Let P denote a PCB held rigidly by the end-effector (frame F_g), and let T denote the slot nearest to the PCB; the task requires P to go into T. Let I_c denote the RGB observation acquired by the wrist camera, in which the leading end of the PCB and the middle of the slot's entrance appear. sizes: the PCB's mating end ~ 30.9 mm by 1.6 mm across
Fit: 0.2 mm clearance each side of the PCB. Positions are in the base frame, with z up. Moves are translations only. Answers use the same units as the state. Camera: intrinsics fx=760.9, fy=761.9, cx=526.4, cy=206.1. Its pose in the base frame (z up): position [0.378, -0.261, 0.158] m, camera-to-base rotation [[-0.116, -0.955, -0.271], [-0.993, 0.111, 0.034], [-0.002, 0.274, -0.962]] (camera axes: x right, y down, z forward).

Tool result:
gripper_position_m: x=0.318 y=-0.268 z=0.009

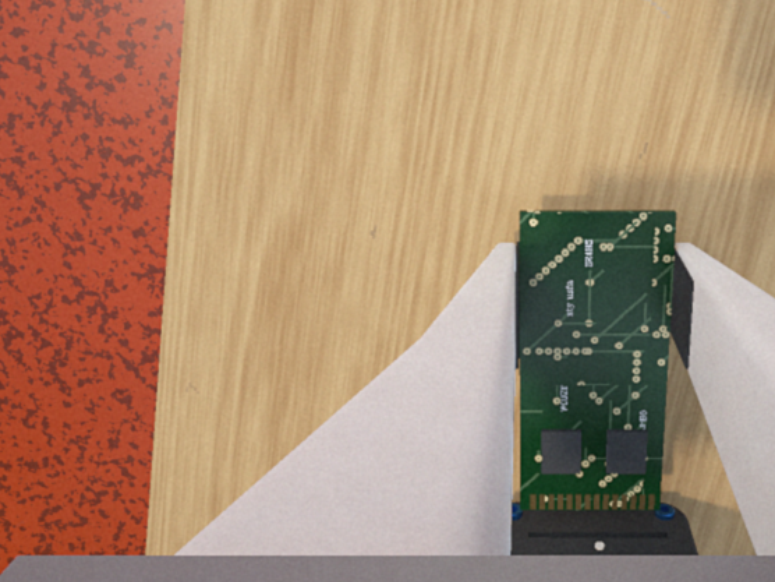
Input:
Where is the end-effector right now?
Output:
x=0.318 y=-0.268 z=0.009

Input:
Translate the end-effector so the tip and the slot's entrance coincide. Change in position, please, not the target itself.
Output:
x=-0.007 y=-0.001 z=0.000

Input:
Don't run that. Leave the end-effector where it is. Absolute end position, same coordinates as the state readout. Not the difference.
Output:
x=0.318 y=-0.268 z=0.009
